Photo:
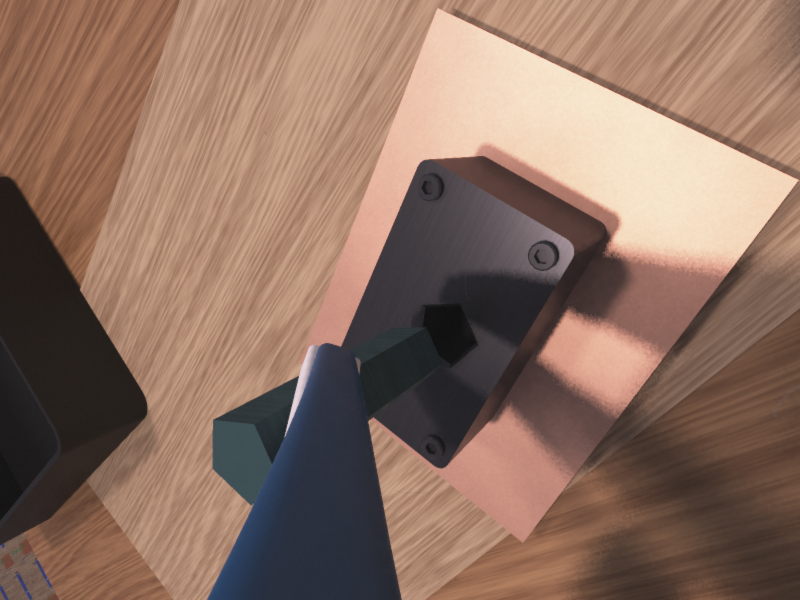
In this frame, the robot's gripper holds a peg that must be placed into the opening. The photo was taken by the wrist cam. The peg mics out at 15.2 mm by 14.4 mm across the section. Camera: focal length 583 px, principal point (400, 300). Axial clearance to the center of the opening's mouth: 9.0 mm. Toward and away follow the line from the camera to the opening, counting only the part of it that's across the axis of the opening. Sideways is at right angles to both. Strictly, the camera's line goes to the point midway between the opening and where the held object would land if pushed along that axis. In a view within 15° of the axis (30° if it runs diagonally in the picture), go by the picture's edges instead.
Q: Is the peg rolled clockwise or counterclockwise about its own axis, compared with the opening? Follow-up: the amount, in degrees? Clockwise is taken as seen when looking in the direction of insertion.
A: 0 degrees
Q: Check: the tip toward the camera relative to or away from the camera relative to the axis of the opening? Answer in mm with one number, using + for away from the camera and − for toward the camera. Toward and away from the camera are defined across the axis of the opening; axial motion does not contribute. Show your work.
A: Tip at (413, 353), opening at (444, 333)
Gap along the axis ≈ 9.0 mm
Pushed straight in, it lands at (430, 342)
Its miss has a component of 16.6 px away from the camera
Scale that way ≈ 3.39 px/mm
Offset = 16.6 / 3.39 = 4.9 mm
Answer: 4.9
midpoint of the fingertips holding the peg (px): (313, 407)
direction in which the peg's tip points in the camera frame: [0.51, -0.23, 0.83]
